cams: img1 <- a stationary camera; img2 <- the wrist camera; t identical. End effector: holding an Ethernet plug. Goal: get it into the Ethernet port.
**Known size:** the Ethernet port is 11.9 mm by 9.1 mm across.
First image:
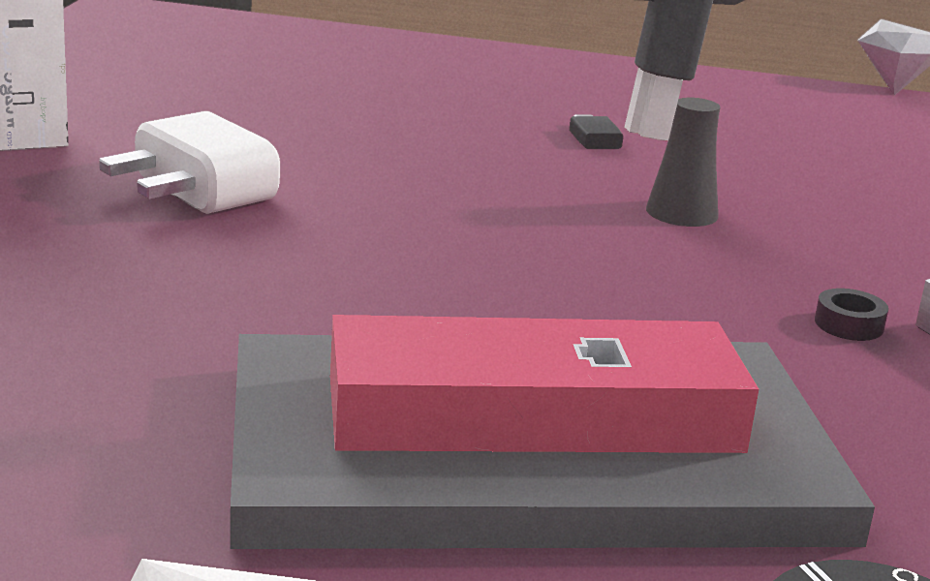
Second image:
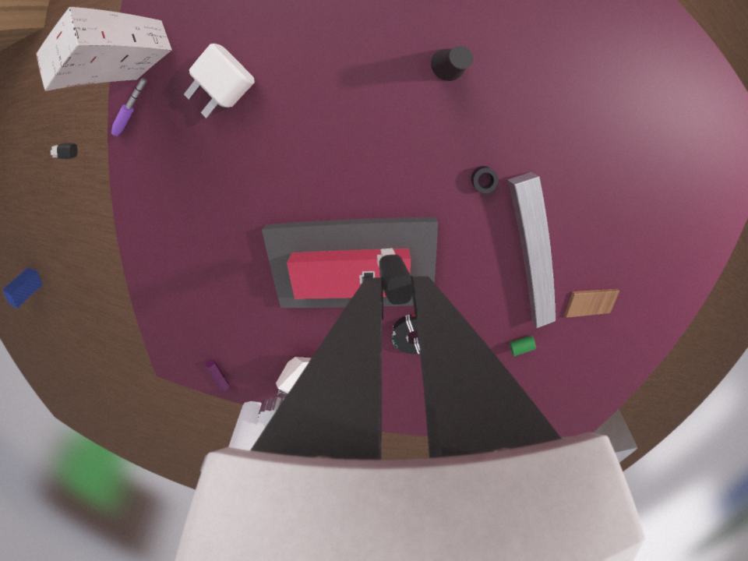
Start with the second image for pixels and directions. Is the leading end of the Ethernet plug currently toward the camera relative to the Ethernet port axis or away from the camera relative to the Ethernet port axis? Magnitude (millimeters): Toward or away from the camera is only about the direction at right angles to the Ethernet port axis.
Toward, 39.4 mm
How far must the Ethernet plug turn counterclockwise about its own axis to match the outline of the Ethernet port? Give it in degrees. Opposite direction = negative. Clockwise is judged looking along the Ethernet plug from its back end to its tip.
0
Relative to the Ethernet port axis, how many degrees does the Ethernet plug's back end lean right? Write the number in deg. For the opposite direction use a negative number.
7
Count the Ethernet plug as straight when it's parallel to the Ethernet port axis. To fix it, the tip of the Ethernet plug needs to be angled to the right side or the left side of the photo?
It needs to be angled to the right side.
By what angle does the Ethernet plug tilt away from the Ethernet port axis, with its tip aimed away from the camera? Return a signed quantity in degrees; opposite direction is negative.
7
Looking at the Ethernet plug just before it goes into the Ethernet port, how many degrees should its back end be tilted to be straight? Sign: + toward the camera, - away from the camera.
-7°
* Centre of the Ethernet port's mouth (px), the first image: (605, 352)
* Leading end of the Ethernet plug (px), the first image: (648, 134)
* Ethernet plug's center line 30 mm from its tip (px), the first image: (678, 9)
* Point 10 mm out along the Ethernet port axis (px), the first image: (610, 312)
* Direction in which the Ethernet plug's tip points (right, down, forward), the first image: [-0.20, 0.94, 0.29]
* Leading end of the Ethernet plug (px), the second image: (386, 258)
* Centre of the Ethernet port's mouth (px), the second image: (368, 279)
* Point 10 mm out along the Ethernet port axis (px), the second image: (368, 286)
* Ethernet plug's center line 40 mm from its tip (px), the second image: (399, 289)
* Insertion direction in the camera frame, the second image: [0.02, -0.53, 0.84]
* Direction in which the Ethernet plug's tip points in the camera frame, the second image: [-0.11, -0.42, 0.90]
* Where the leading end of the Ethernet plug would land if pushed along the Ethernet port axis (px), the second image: (386, 231)
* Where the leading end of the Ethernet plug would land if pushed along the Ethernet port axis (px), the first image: (628, 281)
